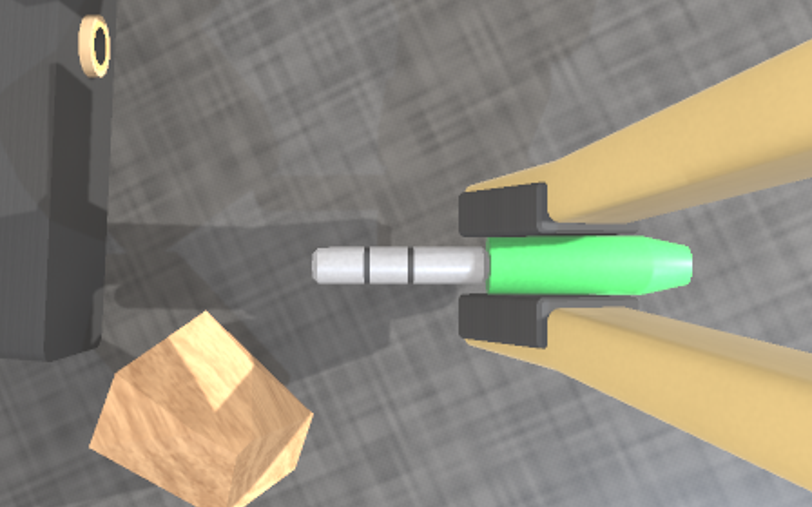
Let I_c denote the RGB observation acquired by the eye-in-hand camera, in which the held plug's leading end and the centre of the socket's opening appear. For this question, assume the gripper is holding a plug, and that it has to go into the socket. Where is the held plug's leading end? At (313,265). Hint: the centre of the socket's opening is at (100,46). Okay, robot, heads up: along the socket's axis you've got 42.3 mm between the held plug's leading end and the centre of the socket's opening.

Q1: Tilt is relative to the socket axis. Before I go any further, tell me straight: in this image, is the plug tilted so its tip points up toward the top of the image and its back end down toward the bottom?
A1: No
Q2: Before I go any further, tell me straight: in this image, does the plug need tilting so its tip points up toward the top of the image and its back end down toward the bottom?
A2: Yes
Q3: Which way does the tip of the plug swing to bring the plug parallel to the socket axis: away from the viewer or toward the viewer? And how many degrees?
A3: 1° away
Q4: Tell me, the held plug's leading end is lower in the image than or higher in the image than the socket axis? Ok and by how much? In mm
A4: 38.9 mm lower
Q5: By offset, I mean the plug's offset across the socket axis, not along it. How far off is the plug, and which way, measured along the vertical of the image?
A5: 38.9 mm toward the bottom
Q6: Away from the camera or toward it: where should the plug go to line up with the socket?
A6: Away from it
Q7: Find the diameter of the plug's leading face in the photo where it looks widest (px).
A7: 25
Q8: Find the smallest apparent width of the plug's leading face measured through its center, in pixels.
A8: 2
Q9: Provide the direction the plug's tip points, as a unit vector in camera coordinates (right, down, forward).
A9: [-0.98, 0.00, 0.19]
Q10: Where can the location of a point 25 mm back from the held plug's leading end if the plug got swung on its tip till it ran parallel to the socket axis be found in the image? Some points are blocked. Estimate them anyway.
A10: (457,272)
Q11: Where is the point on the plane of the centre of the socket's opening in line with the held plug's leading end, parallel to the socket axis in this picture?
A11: (88,253)
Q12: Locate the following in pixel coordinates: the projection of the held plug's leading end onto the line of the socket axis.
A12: (324,46)
